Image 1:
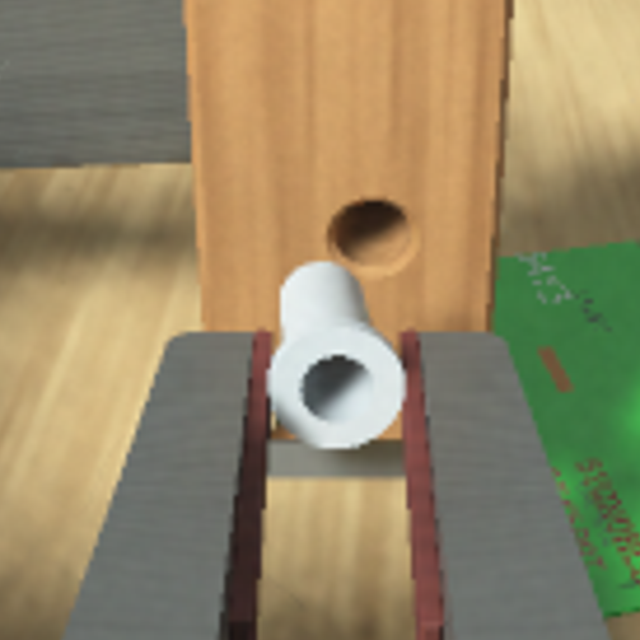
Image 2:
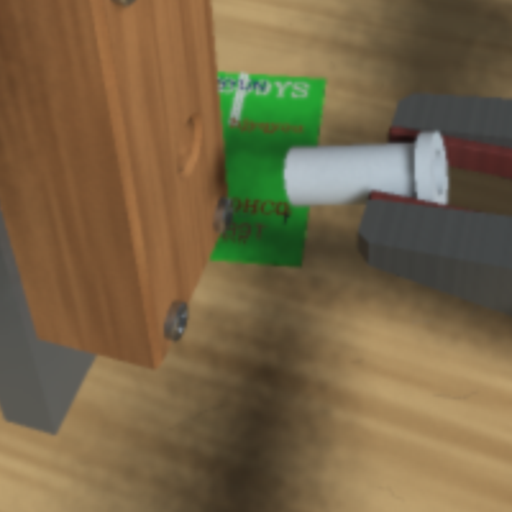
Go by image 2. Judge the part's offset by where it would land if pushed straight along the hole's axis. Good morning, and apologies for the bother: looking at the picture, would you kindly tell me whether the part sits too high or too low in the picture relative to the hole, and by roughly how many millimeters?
Too low, by 1 mm
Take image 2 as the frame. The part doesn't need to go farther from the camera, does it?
Yes, it does.
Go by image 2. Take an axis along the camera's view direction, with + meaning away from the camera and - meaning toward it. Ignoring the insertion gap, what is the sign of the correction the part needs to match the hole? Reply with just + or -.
+
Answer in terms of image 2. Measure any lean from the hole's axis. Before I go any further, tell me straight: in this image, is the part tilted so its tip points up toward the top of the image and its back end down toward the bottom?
No
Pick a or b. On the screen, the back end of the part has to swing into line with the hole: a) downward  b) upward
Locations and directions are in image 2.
a
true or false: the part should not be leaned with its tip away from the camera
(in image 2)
true
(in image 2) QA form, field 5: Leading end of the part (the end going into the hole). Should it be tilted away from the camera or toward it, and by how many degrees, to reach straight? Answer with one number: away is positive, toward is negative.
-8°
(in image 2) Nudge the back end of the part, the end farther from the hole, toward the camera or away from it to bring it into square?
Away from it
